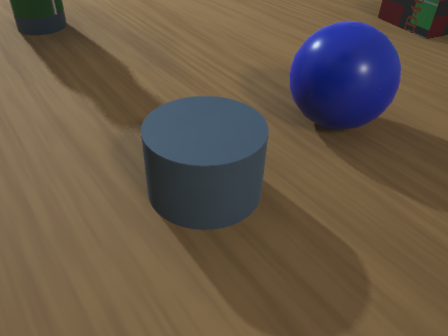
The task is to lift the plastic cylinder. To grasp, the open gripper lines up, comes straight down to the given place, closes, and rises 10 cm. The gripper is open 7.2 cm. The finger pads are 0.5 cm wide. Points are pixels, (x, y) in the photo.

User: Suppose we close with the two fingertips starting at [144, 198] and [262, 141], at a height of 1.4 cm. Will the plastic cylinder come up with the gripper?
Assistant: Yes
